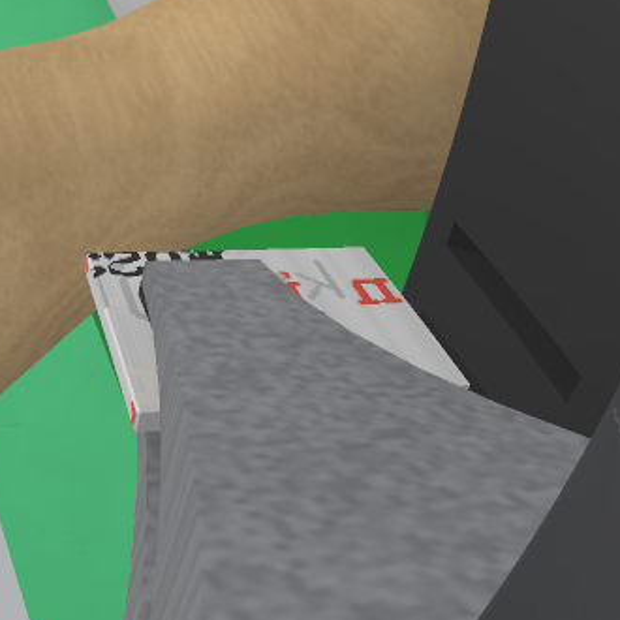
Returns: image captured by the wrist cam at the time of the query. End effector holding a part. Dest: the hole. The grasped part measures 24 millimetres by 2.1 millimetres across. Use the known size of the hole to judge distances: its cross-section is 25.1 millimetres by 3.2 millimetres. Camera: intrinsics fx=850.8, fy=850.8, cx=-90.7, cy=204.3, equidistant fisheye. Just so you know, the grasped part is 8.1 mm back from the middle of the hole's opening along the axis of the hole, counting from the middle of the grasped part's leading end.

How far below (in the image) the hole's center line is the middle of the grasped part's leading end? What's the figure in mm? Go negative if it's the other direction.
0.6
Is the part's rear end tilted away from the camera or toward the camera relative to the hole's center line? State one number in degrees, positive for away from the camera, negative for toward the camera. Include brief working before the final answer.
Leading end at (411, 317)
30 mm back along its center line: (129, 331)
If it were straight, that would be at (129, 330)
The difference has a component of 0.5 px away from the camera
At about 2.79 px/mm, that's 0.5 / 2.79 = 0.2 mm
Its rear end leans asin(0.2 / 30) = 0° that way
Answer: 0
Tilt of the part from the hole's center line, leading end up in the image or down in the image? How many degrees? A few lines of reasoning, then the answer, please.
Leading end at (411, 317)
30 mm back along its center line: (129, 331)
If it were straight, that would be at (129, 330)
The difference has a component of 1.4 px down in the image
At about 11.13 px/mm, that's 1.4 / 11.13 = 0.1 mm
Its rear end leans asin(0.1 / 30) = 0° that way
Answer: 0 degrees
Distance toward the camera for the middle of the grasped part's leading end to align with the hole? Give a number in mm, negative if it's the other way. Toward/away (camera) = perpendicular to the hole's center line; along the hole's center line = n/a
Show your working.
Leading end at (411, 317), hole at (508, 304)
Gap along the axis ≈ 8.1 mm
Pushed straight in, it lands at (472, 313)
Its miss has a component of 36.3 px away from the camera
Scale that way ≈ 5.83 px/mm
Offset = 36.3 / 5.83 = 6.2 mm
Answer: 6.2
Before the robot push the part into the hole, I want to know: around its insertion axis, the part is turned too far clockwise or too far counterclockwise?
Too far counterclockwise
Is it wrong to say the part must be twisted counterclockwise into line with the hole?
Yes
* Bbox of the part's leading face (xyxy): [360, 246, 471, 402]
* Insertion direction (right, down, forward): [1.00, 0.00, 0.00]
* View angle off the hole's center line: 50 degrees
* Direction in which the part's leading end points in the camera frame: [1.00, -0.01, -0.01]
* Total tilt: 0 degrees
